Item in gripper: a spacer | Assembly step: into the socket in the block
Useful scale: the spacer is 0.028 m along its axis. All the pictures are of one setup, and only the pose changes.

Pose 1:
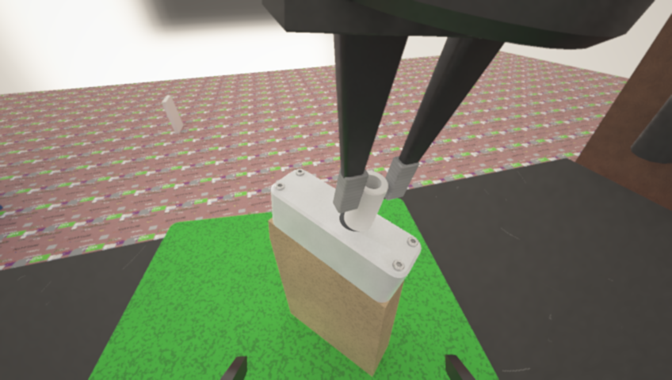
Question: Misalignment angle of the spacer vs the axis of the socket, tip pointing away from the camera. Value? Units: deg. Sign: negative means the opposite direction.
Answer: 2
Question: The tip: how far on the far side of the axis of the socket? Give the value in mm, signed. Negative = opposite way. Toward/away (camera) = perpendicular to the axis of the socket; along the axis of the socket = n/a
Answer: 0.9
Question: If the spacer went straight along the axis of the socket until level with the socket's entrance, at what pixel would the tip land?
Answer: (358, 219)
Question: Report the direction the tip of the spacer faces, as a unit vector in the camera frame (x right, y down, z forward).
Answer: [-0.15, 0.68, 0.72]
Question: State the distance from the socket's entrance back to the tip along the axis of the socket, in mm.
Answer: 0.5 mm

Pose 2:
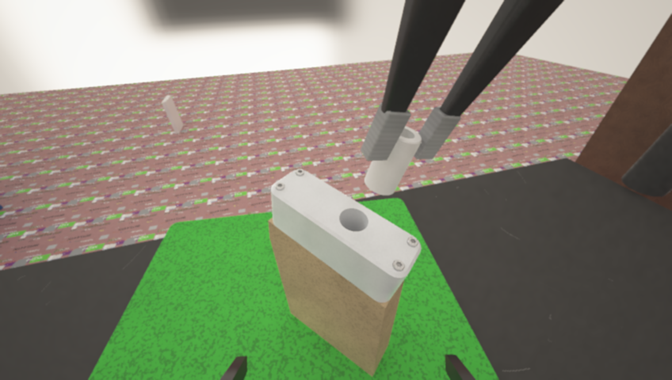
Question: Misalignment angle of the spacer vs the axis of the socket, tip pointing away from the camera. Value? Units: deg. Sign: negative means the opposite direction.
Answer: -6
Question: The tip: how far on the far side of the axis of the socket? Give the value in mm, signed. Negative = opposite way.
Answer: 6.7
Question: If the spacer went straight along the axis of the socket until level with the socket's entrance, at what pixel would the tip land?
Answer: (368, 214)
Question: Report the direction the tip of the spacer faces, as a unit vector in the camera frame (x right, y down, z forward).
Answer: [-0.25, 0.73, 0.63]
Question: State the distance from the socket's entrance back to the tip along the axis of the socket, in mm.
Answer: 22.6 mm

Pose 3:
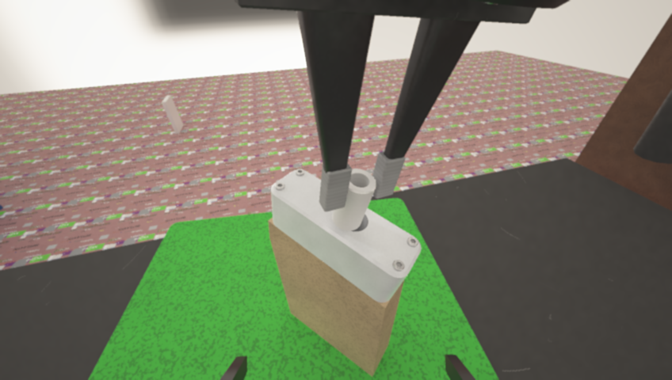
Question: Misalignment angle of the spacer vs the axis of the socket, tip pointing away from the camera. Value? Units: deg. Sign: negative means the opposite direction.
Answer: 2
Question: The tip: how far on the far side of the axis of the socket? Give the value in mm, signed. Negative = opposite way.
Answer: -2.2
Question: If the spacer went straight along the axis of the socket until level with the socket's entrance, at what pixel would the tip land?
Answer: (346, 220)
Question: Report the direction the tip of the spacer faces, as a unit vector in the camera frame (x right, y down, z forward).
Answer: [-0.17, 0.67, 0.72]
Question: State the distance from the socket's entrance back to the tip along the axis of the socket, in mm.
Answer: 2.0 mm

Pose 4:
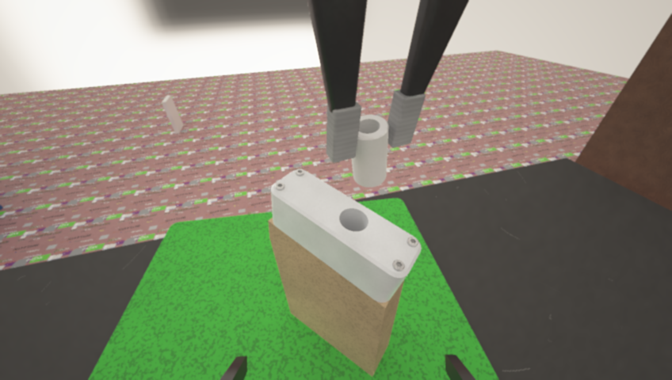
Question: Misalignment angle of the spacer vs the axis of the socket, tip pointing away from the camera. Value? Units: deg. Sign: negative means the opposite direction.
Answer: 11
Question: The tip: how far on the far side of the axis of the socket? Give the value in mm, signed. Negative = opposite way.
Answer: 6.6
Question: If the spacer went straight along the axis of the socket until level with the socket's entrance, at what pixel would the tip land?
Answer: (358, 211)
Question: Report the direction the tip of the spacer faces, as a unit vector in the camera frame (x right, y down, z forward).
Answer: [0.12, 0.62, 0.78]
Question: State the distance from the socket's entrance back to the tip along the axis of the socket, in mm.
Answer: 26.3 mm

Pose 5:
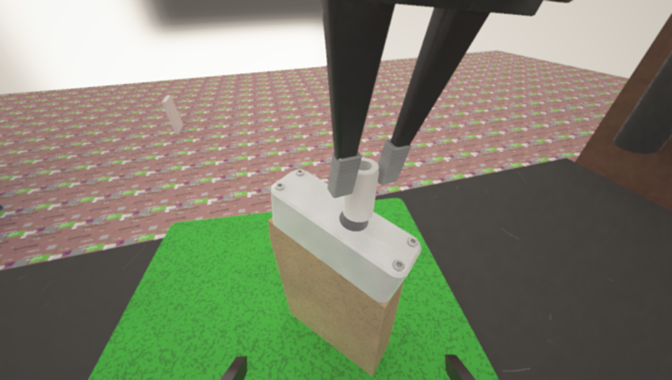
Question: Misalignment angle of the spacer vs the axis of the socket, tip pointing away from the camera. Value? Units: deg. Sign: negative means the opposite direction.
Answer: -7
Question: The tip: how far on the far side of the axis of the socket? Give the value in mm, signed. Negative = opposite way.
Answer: 2.2
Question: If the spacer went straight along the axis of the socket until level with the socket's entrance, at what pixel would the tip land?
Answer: (356, 216)
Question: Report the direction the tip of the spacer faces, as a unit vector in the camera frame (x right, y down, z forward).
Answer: [-0.03, 0.81, 0.59]
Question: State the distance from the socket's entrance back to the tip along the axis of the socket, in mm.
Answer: 4.1 mm

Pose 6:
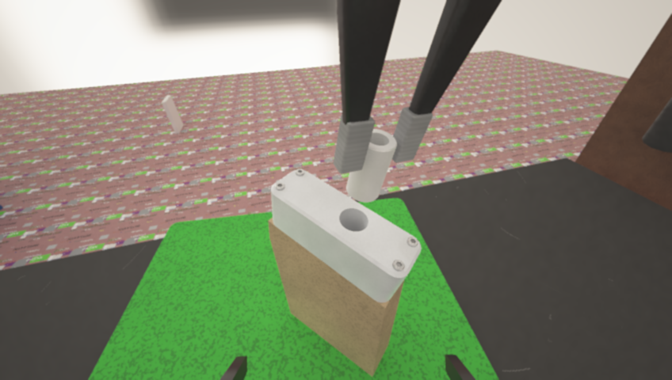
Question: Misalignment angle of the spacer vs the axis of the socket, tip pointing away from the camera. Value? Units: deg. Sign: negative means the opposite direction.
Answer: 0
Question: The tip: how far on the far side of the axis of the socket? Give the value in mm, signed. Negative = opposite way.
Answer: 0.0
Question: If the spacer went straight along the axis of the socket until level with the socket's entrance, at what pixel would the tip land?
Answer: (353, 219)
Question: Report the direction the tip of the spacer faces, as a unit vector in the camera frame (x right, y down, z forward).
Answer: [-0.14, 0.71, 0.70]
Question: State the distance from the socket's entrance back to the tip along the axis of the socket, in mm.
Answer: 21.9 mm

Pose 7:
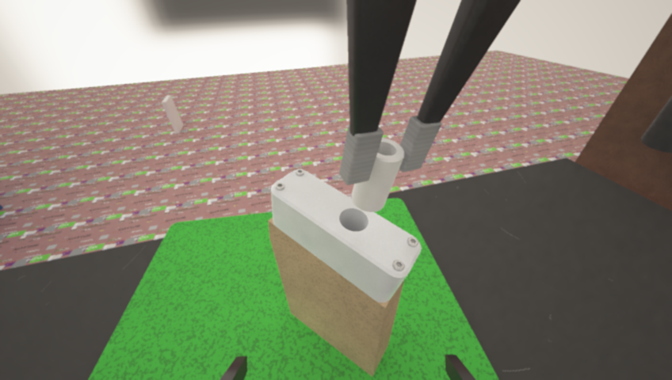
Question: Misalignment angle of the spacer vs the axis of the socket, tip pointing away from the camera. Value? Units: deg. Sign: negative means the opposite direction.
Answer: 0
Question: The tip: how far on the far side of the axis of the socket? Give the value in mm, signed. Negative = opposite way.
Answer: -4.0
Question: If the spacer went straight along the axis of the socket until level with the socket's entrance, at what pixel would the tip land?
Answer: (358, 227)
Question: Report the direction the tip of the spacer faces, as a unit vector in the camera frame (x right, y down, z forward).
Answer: [-0.14, 0.71, 0.70]
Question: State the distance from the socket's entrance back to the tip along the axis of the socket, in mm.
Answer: 21.2 mm

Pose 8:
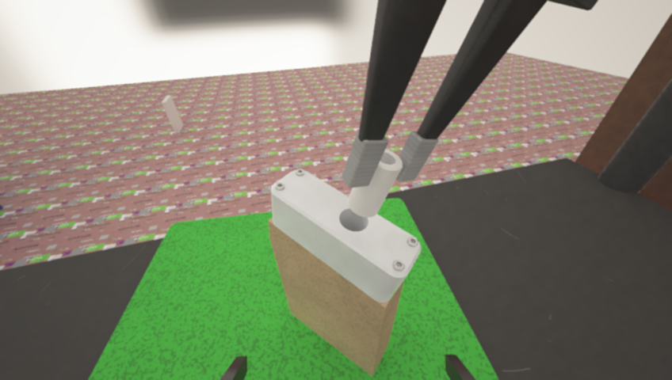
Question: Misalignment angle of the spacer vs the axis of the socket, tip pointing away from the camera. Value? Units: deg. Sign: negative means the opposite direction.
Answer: -5
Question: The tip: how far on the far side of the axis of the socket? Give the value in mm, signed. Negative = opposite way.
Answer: -2.3
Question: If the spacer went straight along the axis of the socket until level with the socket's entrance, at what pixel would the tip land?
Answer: (356, 224)
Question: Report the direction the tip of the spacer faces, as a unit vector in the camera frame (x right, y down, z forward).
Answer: [-0.26, 0.73, 0.64]
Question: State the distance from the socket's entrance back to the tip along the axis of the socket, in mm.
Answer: 14.7 mm
